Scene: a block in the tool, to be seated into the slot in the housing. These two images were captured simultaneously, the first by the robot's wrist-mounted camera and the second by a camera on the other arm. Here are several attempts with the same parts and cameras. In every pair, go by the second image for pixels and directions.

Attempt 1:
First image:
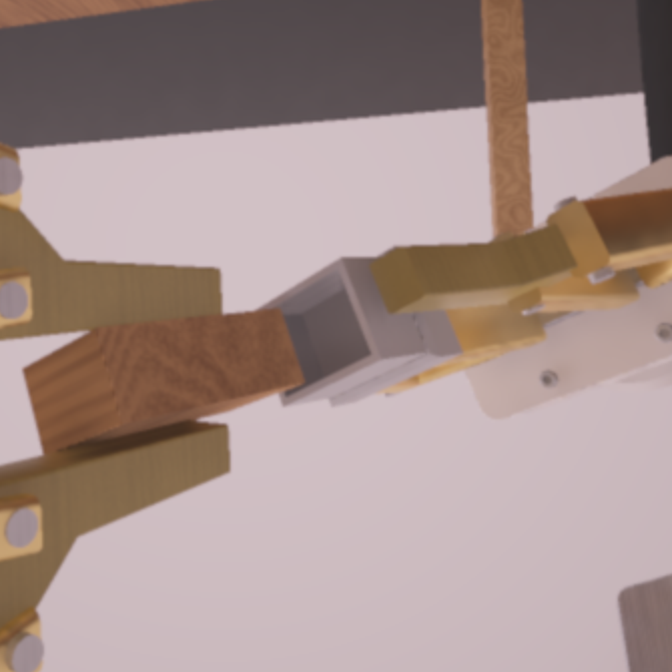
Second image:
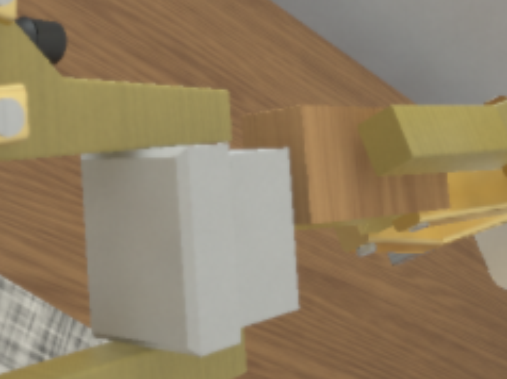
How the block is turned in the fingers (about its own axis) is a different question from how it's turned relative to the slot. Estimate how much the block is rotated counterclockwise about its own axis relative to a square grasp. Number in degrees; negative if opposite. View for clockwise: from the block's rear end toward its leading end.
19
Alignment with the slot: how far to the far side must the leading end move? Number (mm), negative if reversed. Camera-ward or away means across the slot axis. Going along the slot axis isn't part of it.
2.0
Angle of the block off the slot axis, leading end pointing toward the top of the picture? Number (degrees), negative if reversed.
3

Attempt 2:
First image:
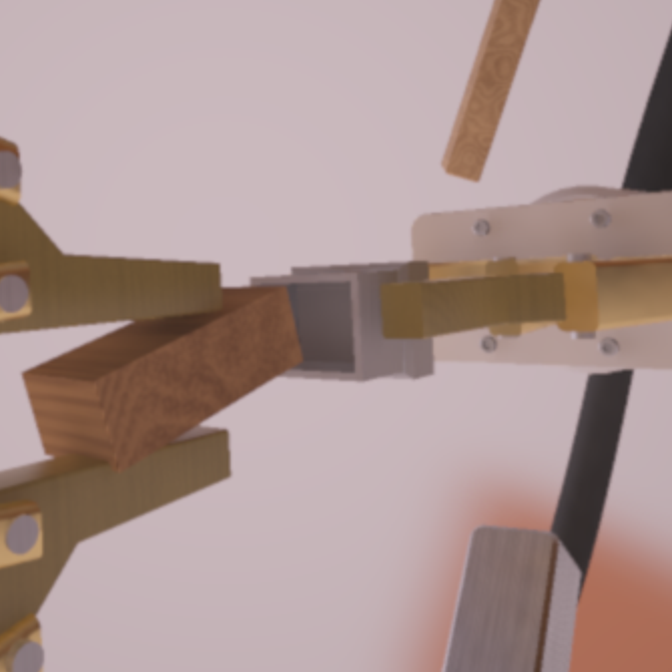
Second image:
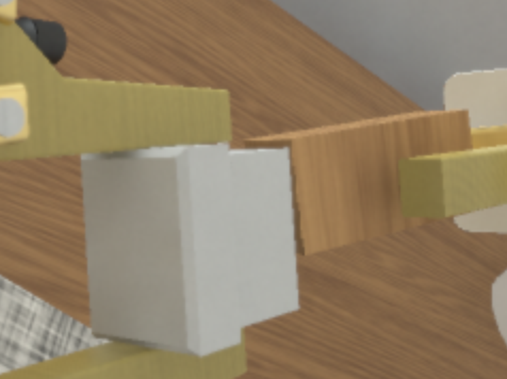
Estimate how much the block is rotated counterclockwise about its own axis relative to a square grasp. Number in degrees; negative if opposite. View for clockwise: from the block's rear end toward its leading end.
-1
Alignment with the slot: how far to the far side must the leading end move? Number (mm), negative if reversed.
-0.9
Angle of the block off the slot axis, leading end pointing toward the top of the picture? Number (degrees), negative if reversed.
-2

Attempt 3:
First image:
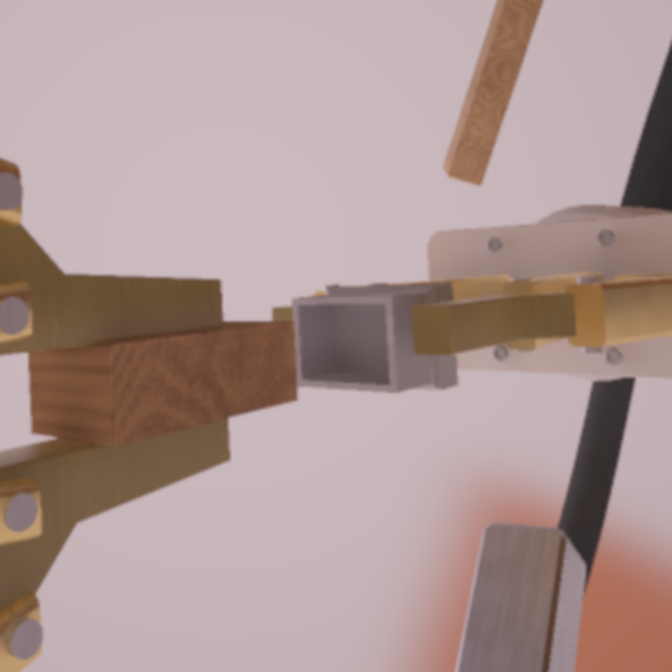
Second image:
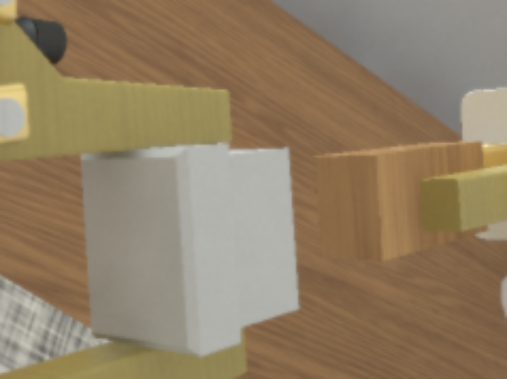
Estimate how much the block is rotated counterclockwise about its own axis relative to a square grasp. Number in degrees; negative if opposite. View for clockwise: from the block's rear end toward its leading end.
0
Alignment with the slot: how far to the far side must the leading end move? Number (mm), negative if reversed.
0.0
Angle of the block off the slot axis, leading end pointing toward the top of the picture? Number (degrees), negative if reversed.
0
